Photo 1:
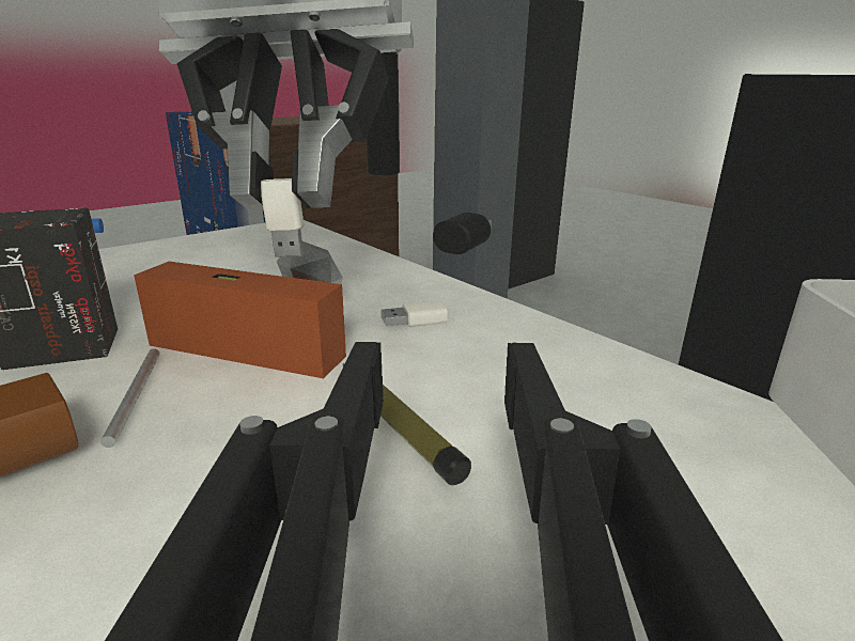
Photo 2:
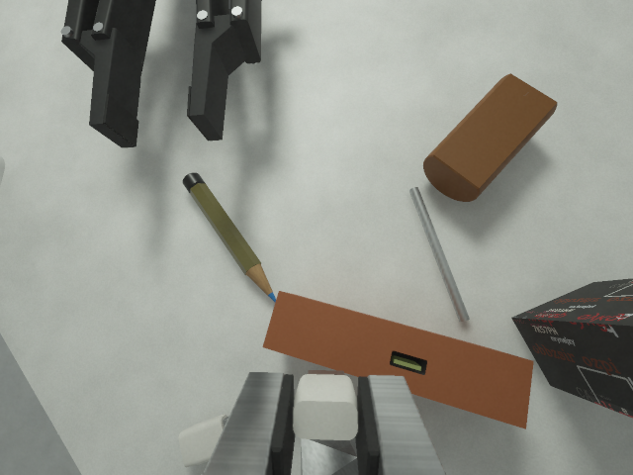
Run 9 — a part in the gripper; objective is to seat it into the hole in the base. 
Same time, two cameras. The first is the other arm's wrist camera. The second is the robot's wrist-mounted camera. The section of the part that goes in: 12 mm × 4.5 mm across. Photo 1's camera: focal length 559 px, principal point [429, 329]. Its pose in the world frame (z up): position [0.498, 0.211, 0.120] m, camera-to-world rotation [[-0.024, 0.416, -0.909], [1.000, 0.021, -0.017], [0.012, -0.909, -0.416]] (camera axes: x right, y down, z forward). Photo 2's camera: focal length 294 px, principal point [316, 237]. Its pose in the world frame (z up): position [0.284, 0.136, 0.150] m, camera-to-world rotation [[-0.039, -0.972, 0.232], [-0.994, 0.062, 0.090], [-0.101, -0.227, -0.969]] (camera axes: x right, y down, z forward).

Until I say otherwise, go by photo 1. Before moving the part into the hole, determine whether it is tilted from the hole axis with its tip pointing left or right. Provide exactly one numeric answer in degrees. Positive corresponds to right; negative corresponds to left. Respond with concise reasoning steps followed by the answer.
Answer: Tip at [289, 255]
30 mm back along its center line: [279, 186]
If it were straight, that would be at [282, 186]
The difference has a component of 3.2 px left
At about 2.43 px/mm, that's 3.2 / 2.43 = 1.3 mm
Its rear end leans asin(1.3 / 30) = 2° that way, so its tip points right
So: 2
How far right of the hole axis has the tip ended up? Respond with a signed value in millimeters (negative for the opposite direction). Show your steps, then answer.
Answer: Tip at [289, 255], hole at [226, 277]
Gap along the axis ≈ 10.0 mm
Pushed straight in, it lands at [291, 276]
Its miss has a component of 65.0 px right
Scale that way ≈ 2.32 px/mm
Offset = 65.0 / 2.32 = 28.0 mm
So: 28.0
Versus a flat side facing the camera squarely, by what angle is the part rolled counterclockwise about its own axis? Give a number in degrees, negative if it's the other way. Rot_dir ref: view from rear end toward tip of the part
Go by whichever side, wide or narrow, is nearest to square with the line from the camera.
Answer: -20
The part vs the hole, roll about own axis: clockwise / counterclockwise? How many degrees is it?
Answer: 14° counterclockwise
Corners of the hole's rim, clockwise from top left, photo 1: [210, 277], [218, 273], [241, 276], [234, 280]
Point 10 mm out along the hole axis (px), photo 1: [223, 255]
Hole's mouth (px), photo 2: [408, 362]
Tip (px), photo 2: [325, 377]
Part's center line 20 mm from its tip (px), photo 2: [325, 399]
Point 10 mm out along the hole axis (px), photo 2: [414, 368]
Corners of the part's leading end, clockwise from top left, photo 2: [307, 369], [344, 370], [344, 385], [307, 384]
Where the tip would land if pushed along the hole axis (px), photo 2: [327, 370]
